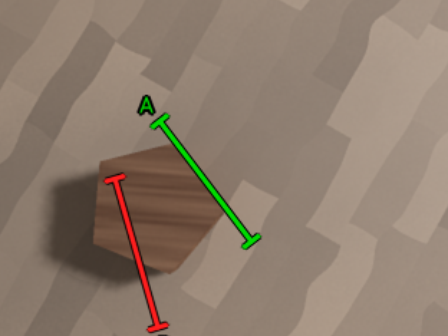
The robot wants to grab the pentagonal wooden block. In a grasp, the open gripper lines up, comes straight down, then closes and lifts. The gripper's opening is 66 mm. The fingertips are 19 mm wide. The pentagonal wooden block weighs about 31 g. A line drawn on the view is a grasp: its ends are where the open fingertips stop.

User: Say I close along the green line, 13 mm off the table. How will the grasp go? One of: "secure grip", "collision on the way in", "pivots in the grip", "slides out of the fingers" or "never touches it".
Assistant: secure grip
